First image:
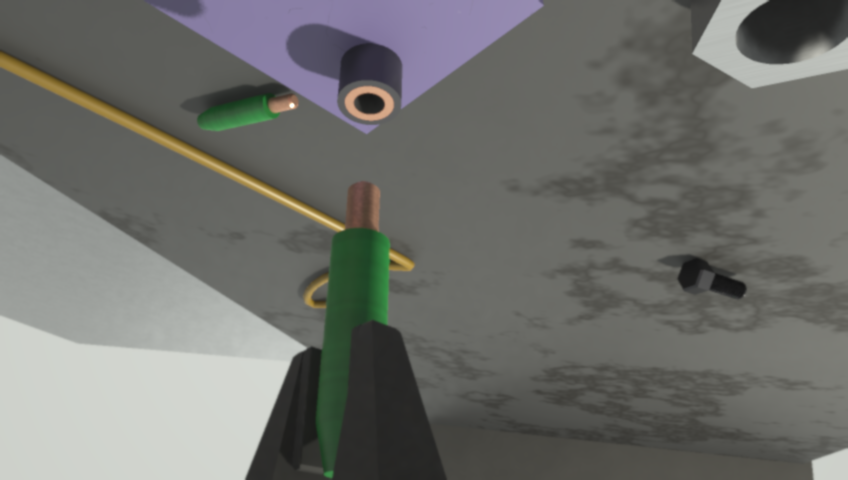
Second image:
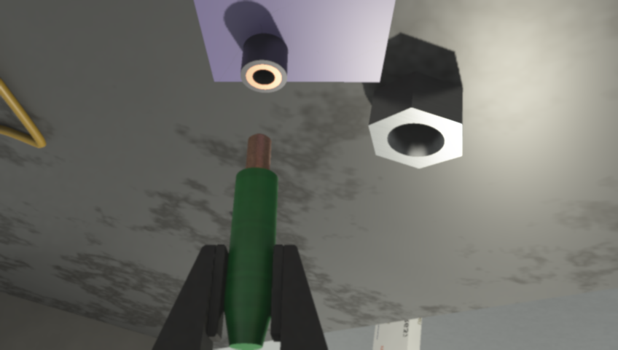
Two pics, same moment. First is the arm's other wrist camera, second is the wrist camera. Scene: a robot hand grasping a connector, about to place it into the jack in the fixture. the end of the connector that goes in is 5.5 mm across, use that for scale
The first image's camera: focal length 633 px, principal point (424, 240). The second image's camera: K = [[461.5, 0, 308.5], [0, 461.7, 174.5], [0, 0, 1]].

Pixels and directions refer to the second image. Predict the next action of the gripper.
It's lined up and straight, so guide it straight in.
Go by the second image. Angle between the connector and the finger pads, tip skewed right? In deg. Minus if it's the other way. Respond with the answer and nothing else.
0
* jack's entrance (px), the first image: (369, 103)
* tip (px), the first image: (364, 187)
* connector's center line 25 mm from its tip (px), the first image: (356, 322)
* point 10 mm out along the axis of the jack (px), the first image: (366, 145)
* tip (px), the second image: (259, 138)
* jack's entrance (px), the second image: (263, 77)
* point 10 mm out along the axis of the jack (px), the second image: (261, 107)
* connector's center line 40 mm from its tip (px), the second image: (248, 308)
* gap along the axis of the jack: 19.4 mm
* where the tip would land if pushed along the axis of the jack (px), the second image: (264, 76)
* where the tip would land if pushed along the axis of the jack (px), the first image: (369, 103)
